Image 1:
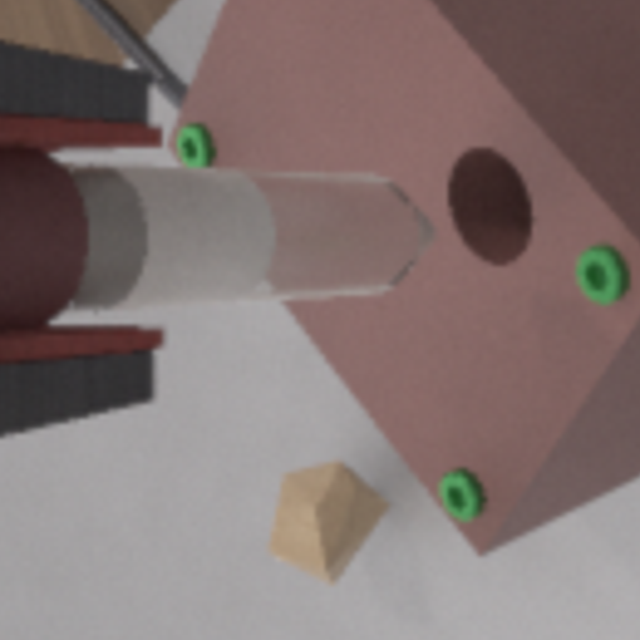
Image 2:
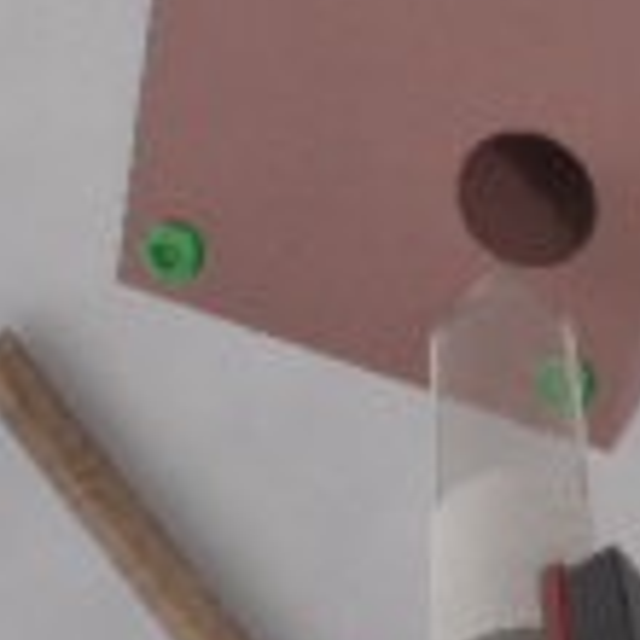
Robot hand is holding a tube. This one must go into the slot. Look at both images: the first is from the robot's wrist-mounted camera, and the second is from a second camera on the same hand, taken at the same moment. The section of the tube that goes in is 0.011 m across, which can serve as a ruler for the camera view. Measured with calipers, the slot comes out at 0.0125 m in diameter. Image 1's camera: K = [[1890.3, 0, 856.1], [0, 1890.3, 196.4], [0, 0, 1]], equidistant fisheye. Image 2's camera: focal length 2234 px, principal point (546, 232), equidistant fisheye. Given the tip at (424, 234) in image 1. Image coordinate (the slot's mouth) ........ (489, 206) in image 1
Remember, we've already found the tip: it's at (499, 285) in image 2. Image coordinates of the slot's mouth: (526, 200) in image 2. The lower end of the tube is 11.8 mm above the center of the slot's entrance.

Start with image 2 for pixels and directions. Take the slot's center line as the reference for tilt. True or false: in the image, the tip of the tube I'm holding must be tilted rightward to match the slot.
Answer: True
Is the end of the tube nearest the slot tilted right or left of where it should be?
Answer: left
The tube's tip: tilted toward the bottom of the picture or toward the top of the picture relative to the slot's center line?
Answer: up
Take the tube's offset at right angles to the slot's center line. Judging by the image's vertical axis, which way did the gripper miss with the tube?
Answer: Down
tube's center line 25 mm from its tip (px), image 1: (273, 235)
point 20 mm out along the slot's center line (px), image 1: (342, 253)
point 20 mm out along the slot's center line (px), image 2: (442, 296)
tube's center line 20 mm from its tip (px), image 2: (507, 430)
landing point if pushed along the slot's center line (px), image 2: (545, 229)
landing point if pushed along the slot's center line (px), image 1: (509, 206)
